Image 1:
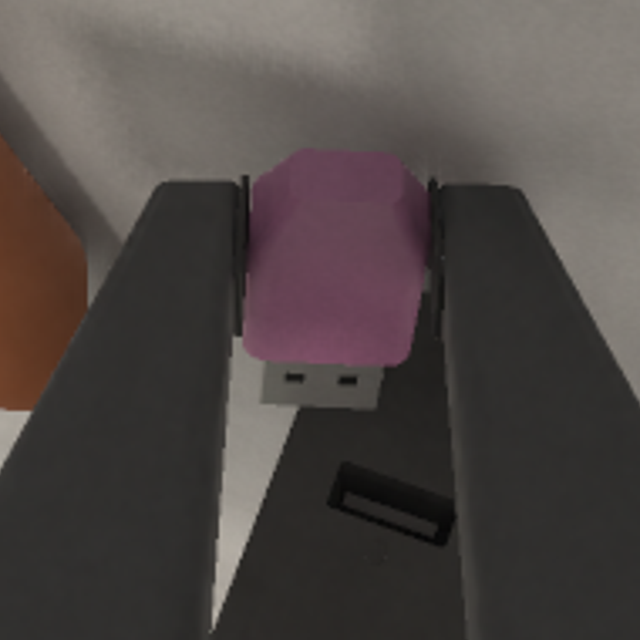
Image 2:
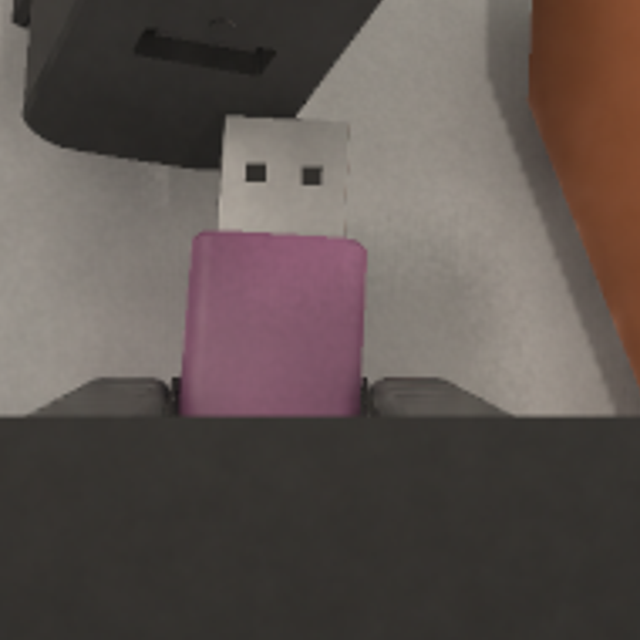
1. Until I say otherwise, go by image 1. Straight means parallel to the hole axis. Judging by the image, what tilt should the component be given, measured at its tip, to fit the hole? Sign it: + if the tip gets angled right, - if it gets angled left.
3°
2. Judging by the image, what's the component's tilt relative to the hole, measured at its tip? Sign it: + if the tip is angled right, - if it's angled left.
-3°
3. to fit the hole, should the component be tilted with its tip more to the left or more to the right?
right
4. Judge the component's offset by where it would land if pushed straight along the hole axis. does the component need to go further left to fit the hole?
no
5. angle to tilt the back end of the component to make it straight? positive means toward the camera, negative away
+10°
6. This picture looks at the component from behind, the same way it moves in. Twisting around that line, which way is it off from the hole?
Counterclockwise.
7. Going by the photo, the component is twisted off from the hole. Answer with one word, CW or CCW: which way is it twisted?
CCW
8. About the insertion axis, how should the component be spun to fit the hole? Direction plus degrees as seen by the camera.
CW 19°
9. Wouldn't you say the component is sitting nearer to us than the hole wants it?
No
